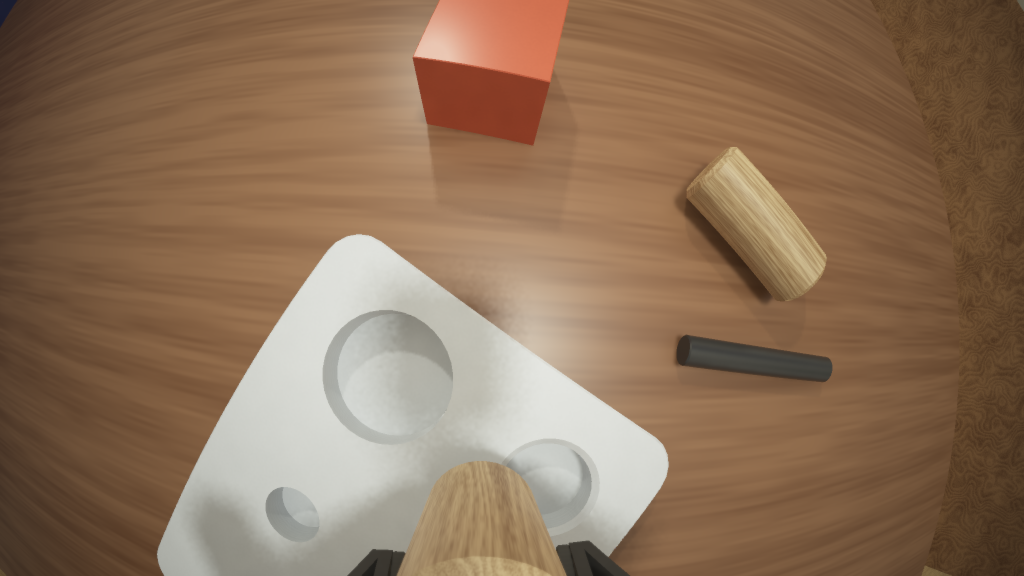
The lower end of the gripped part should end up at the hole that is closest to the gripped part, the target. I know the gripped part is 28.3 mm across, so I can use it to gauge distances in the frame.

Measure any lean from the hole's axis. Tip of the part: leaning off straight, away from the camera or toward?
Away

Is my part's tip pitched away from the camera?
Yes.

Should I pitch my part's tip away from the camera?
No.

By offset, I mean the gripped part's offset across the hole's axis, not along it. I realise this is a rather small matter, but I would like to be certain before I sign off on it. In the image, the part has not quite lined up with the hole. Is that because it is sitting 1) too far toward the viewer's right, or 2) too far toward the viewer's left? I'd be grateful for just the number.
2

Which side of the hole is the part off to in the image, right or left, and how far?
Left, 19.1 mm

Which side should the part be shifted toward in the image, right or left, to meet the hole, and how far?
Right, 19.1 mm
